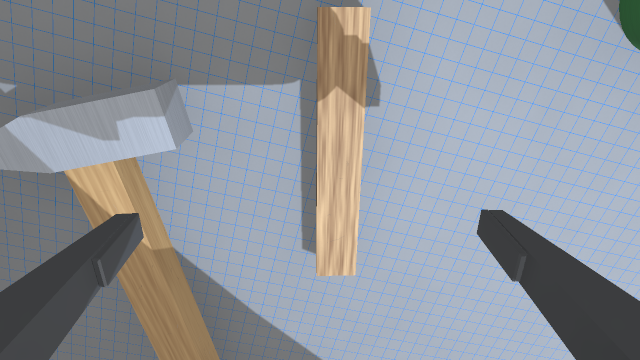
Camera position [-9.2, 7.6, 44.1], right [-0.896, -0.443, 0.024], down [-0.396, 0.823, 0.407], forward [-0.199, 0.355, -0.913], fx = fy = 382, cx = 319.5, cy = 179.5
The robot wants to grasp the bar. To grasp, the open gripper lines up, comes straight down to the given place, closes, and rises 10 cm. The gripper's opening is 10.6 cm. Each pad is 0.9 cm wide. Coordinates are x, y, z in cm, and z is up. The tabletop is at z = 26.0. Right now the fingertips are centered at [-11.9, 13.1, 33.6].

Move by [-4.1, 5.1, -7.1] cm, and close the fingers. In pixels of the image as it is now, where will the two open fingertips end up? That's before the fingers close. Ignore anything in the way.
[242, 258] and [433, 255]

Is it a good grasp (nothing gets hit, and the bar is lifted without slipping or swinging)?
Yes.

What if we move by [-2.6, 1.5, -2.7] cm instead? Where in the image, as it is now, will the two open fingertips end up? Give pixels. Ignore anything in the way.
[222, 243] and [482, 240]

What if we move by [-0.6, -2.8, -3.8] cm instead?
[217, 121] and [492, 120]

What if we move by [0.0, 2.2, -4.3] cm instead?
[167, 213] and [410, 211]

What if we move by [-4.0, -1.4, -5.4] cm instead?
[287, 171] and [520, 170]

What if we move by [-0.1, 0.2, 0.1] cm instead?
[141, 232] and [479, 229]

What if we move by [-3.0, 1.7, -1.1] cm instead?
[222, 275] and [505, 271]

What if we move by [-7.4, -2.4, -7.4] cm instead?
[359, 167] and [565, 166]
